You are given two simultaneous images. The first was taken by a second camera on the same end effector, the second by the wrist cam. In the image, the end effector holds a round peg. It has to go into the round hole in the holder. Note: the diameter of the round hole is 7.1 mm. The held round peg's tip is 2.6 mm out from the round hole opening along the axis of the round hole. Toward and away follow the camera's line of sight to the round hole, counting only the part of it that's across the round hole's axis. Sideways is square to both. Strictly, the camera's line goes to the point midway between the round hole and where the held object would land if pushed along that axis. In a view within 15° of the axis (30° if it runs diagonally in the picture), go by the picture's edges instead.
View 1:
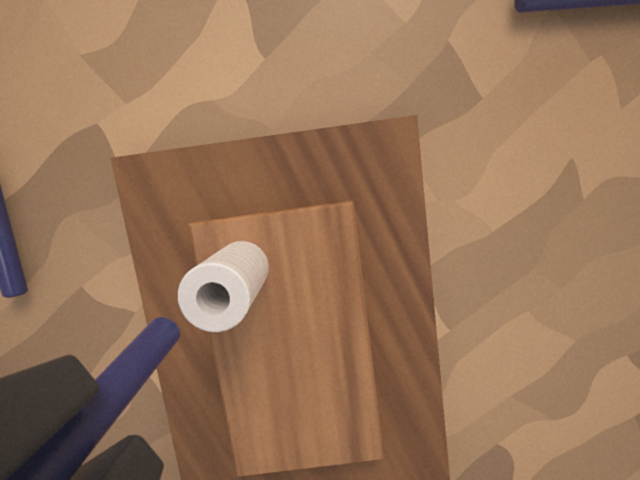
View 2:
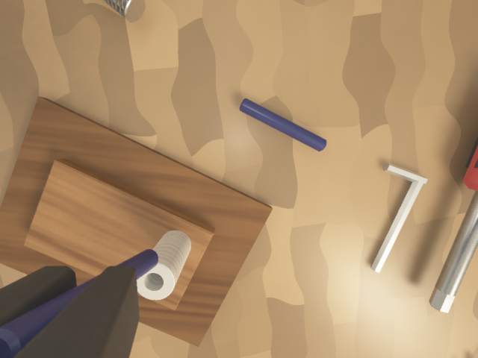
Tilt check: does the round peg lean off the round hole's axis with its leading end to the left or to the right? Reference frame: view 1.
Right

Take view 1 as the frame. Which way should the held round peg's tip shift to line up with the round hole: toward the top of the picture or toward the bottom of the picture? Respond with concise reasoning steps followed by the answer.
Leading end at (166, 329), round hole at (213, 298)
Gap along the axis ≈ 2.6 mm
Pushed straight in, it lands at (171, 324)
Its miss has a component of 25.8 px toward the bottom of the picture
Scale that way ≈ 4.57 px/mm
Offset = 25.8 / 4.57 = 5.6 mm
=> Up

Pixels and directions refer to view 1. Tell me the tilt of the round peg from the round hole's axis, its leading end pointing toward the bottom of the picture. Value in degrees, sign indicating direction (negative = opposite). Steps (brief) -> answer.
Leading end at (166, 329)
30 mm back along its center line: (52, 460)
If it were straight, that would be at (68, 421)
The difference has a component of 43.4 px toward the bottom of the picture
At about 7.12 px/mm, that's 43.4 / 7.12 = 6.1 mm
Its tail end leans asin(6.1 / 30) = 12° that way, so its leading end points toward the top of the picture
=> -12
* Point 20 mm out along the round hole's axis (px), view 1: (176, 337)
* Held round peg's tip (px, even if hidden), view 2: (150, 258)
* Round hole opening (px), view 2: (153, 282)
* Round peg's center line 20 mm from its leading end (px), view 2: (111, 282)
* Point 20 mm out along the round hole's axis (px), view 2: (127, 326)
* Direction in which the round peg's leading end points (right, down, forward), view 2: [0.11, 0.05, 0.99]
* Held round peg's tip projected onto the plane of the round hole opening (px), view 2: (153, 254)
